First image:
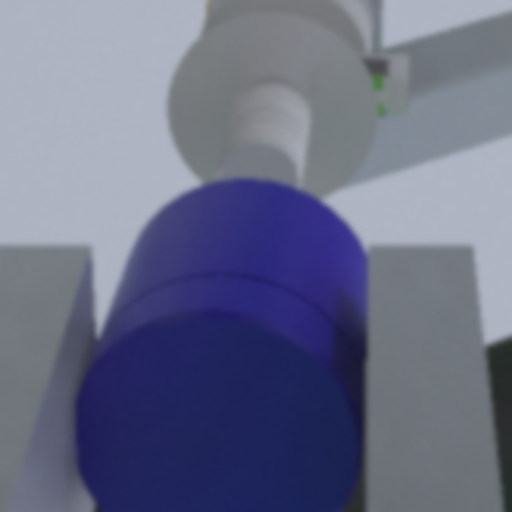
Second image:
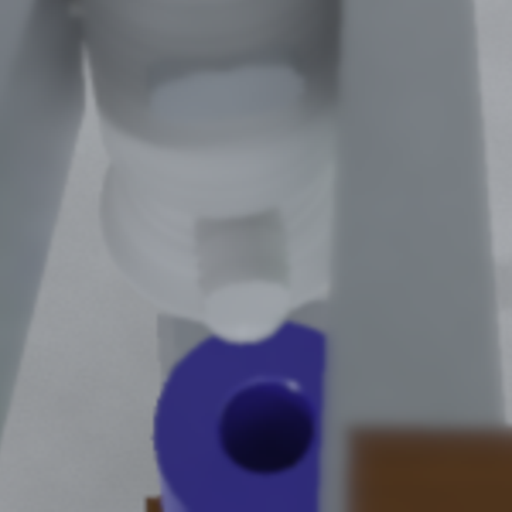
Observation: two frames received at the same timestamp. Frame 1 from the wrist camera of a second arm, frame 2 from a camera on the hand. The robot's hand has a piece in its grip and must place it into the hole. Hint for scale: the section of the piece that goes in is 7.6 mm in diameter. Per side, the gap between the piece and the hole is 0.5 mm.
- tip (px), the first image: (259, 179)
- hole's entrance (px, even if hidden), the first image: (250, 295)
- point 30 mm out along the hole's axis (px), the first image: (281, 158)
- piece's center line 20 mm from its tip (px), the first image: (274, 100)
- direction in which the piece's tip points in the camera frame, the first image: [-0.03, 0.36, -0.93]
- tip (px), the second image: (245, 301)
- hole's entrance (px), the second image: (266, 425)
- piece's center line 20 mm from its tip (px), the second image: (232, 177)
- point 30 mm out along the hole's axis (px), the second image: (257, 267)
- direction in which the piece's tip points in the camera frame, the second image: [-0.01, 0.67, 0.74]
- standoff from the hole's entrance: 21.8 mm
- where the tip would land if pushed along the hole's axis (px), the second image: (252, 413)
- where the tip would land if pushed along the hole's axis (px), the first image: (233, 282)

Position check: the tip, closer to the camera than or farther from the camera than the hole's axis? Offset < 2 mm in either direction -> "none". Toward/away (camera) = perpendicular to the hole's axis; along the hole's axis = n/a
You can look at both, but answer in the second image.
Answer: none

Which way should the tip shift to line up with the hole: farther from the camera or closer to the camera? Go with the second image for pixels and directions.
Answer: closer

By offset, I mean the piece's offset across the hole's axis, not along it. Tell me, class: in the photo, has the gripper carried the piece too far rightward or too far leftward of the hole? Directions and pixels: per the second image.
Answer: It has carried it too far leftward.

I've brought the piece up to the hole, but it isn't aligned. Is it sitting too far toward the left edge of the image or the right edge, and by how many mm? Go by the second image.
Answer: The left edge, 1.2 mm

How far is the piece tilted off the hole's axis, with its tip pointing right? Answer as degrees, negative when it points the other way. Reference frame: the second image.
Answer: +0.9
